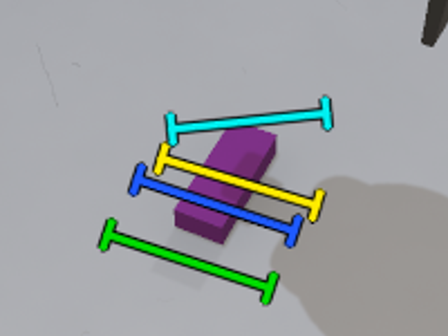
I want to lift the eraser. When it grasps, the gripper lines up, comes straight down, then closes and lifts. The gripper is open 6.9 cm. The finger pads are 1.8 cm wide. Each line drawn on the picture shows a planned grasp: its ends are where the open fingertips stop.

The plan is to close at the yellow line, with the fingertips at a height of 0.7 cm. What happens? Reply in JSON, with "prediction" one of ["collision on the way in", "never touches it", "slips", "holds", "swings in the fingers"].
{"prediction": "holds"}
